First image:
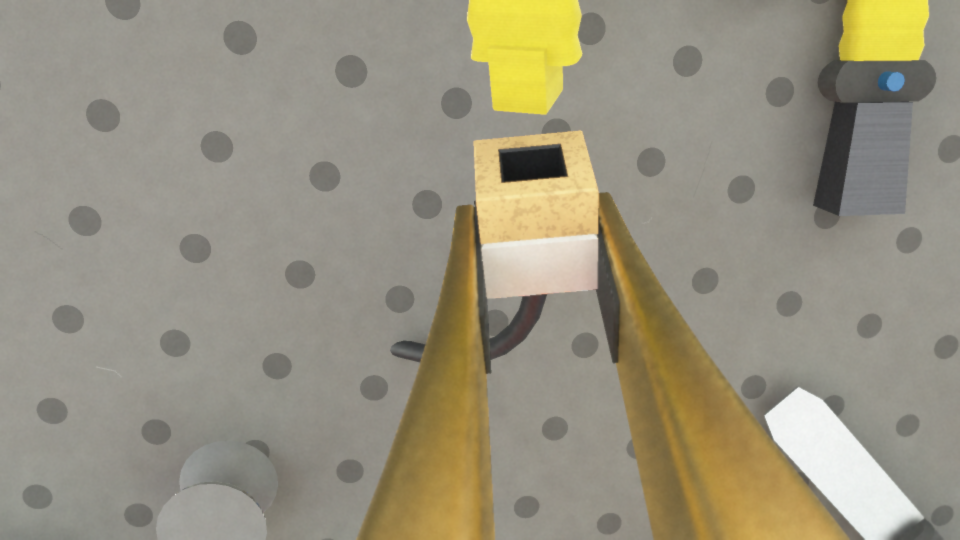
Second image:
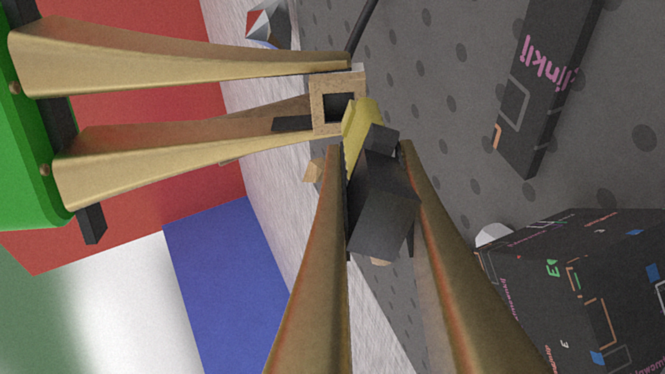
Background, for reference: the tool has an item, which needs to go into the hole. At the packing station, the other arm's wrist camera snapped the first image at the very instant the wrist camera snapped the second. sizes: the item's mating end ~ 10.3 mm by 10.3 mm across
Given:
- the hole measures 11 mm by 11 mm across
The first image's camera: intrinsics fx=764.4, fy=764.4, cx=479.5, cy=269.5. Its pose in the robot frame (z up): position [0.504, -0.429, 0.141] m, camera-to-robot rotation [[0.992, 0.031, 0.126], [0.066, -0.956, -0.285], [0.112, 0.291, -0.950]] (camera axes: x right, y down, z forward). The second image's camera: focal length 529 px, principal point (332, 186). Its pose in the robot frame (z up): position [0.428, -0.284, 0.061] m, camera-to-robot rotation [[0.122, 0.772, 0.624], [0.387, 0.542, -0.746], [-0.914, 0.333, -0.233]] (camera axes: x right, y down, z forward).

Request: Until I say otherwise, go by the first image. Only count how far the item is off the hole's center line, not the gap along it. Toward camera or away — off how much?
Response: 6.9 mm away from the camera.
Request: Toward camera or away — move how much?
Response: 6.9 mm toward the camera.
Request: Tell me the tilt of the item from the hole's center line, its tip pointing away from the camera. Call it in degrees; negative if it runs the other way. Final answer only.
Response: -1.7
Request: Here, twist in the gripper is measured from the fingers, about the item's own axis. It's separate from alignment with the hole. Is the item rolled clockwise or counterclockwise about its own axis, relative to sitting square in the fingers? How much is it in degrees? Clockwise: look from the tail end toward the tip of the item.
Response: 22.7° clockwise
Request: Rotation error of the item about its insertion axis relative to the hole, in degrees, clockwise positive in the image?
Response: +22.7
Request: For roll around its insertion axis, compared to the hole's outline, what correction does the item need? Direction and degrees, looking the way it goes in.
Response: Counterclockwise 22.7°
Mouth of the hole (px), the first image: (532, 162)
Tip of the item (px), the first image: (528, 100)
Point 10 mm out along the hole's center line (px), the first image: (529, 113)
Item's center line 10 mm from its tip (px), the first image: (525, 48)
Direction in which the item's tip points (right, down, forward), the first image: [0.10, 0.79, 0.60]
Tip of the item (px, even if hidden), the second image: (358, 115)
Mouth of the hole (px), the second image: (339, 108)
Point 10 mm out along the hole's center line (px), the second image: (339, 117)
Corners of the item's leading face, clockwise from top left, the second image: (350, 99), (375, 107), (366, 131), (341, 124)
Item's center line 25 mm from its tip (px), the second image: (364, 142)
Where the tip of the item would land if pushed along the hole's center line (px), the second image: (357, 107)
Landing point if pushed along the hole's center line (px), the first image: (531, 143)
